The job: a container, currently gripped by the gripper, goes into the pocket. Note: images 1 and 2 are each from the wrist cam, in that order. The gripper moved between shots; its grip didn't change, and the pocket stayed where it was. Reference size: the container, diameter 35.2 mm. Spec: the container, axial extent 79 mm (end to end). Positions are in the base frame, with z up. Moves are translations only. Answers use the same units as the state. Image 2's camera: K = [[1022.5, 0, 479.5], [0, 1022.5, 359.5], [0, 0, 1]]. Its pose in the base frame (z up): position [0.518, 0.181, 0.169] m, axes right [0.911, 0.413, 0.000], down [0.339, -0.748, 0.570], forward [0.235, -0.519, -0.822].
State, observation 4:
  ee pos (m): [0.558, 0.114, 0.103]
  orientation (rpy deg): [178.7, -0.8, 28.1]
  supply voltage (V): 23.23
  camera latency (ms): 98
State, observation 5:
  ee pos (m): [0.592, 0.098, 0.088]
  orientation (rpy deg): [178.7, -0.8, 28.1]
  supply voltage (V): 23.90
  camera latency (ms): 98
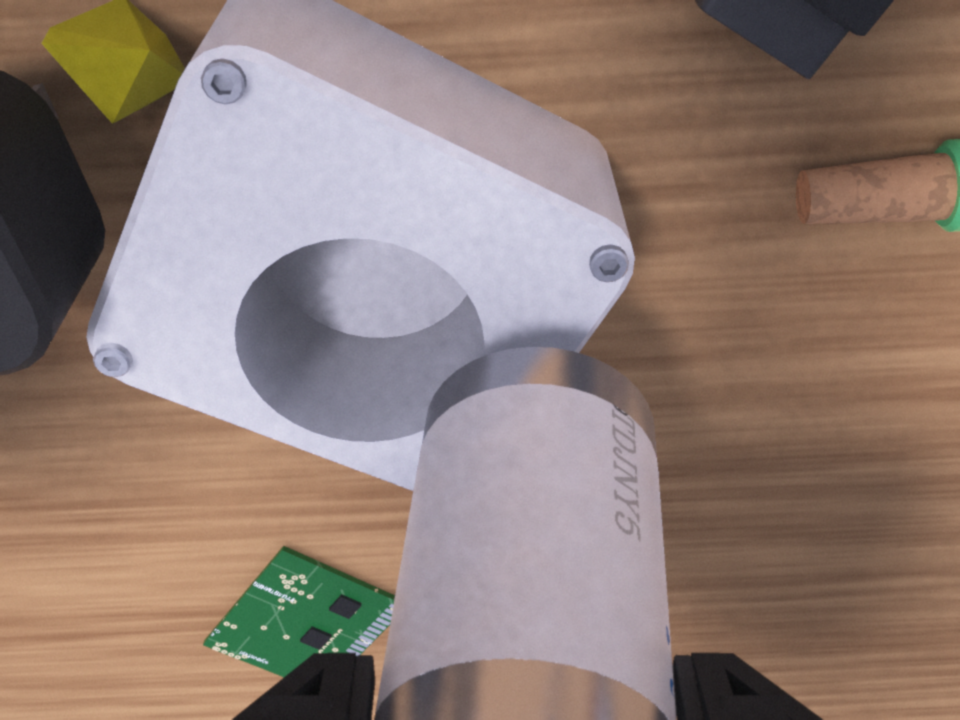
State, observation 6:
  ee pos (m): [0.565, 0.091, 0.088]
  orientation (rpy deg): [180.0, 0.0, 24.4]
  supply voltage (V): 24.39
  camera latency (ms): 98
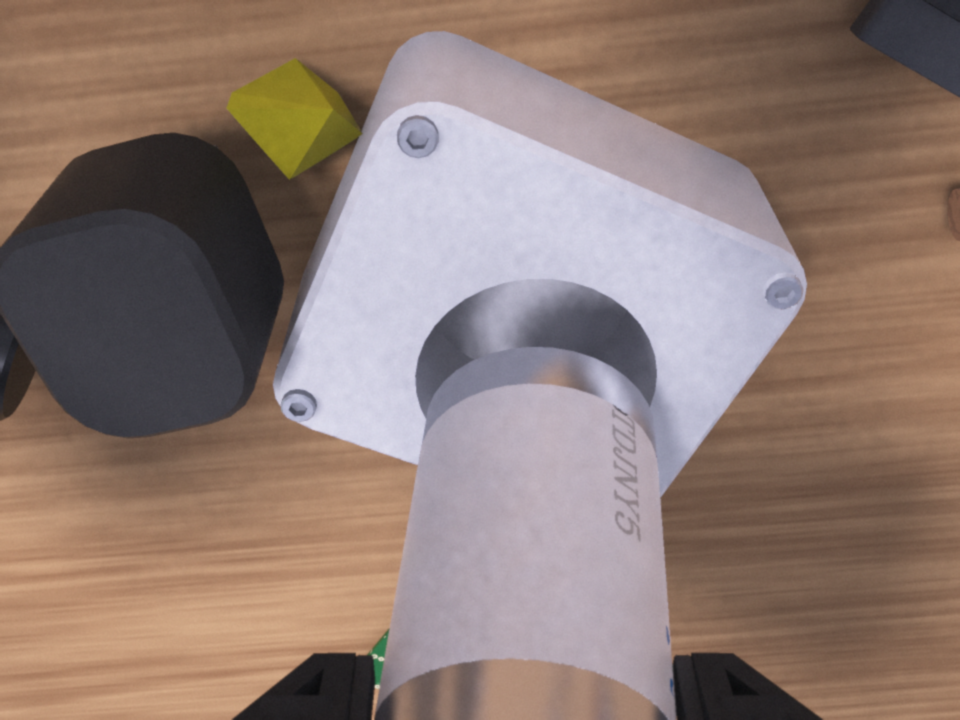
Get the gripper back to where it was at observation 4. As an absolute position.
[0.558, 0.114, 0.103]
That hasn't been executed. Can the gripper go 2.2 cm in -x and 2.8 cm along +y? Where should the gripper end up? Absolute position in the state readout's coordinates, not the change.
[0.543, 0.119, 0.088]
